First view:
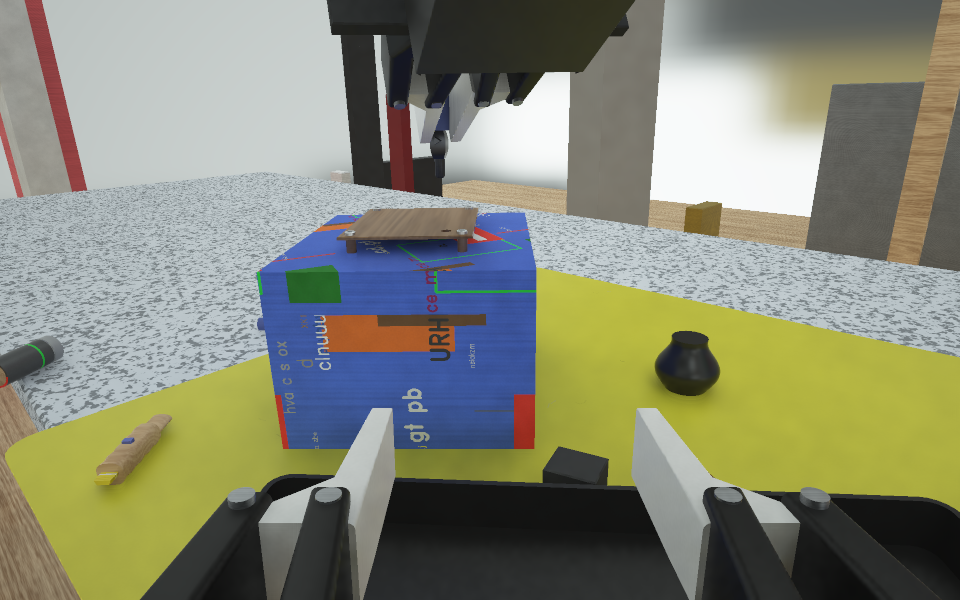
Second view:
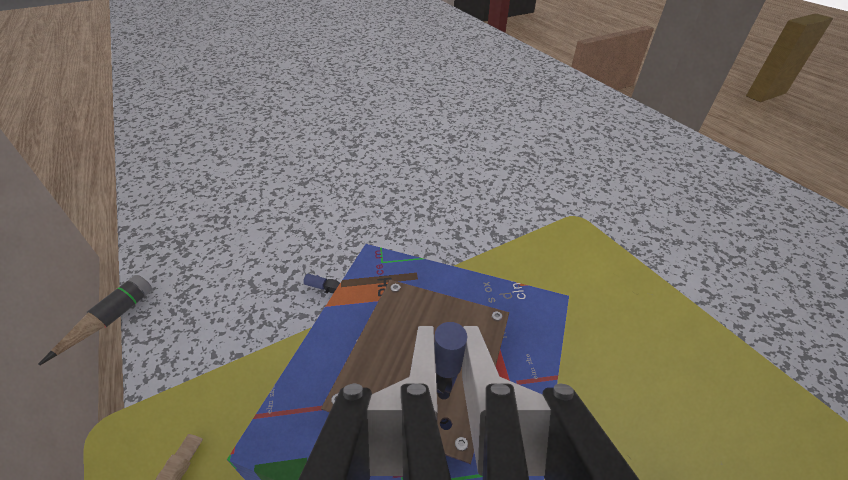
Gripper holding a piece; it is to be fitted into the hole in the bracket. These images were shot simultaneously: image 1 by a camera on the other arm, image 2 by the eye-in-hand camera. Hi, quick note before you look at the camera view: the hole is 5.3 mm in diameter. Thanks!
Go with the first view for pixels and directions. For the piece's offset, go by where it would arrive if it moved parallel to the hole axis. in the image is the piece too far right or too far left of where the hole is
too far left

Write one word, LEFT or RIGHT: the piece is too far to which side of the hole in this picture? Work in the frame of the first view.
LEFT

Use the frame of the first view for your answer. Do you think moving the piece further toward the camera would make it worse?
Yes

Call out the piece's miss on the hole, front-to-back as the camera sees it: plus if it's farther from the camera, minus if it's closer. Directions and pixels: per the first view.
-0.7 mm

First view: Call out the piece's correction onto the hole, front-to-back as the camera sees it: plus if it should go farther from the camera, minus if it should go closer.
+0.7 mm
